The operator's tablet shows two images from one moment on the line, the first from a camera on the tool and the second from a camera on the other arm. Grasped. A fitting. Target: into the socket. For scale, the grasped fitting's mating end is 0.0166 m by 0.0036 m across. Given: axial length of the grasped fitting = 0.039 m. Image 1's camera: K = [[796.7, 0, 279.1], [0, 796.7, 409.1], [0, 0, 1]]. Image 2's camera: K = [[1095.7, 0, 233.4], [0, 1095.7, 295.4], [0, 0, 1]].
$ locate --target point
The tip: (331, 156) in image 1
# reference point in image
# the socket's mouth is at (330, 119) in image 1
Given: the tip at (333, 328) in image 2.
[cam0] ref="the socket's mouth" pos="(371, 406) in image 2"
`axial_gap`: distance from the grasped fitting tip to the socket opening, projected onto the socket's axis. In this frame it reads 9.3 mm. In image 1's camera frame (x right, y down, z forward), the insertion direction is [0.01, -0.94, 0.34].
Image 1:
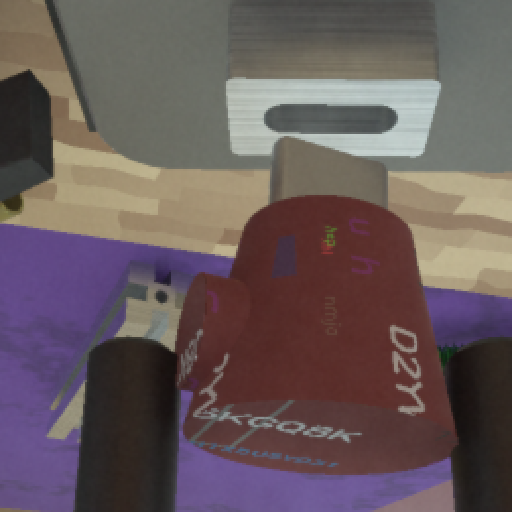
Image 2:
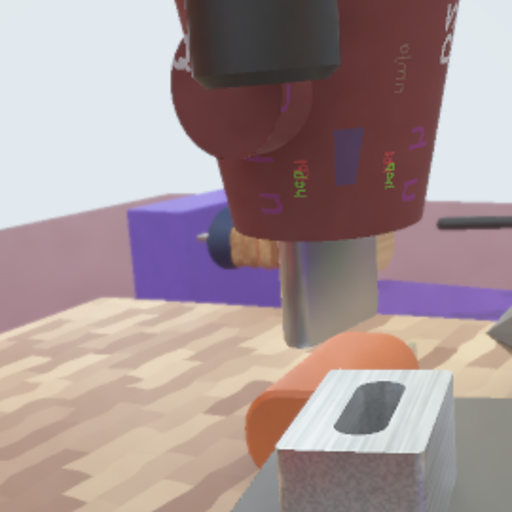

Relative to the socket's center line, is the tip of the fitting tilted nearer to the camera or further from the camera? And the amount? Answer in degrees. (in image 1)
1 degree nearer
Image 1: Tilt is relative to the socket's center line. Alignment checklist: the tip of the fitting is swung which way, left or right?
right
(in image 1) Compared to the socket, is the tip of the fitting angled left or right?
Right.
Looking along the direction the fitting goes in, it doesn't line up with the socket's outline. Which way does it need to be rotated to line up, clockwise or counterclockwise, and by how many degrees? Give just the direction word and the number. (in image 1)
counterclockwise 21
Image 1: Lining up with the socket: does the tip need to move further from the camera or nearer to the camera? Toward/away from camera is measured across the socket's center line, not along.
further
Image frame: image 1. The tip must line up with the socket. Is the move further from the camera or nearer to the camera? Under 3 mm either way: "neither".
further
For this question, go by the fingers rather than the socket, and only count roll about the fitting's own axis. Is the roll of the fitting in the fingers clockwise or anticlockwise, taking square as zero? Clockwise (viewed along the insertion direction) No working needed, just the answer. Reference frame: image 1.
clockwise
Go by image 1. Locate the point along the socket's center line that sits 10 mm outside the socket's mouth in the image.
(331, 179)
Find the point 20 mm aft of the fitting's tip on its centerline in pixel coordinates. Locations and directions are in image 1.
(326, 293)
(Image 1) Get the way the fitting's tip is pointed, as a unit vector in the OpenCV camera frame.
[0.05, -0.95, 0.31]
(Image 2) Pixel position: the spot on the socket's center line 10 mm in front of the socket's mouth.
(366, 321)
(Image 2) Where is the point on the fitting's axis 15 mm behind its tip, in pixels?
(327, 198)
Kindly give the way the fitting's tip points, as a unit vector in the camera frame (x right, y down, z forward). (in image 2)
[0.07, 0.96, 0.26]
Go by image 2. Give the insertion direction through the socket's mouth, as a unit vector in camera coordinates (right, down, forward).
[0.08, 0.97, 0.22]
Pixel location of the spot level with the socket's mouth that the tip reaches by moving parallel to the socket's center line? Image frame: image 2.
(338, 406)
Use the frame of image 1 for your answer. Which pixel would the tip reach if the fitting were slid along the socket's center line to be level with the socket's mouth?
(330, 100)
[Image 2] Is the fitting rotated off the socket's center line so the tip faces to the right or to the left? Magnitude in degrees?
1 degree left
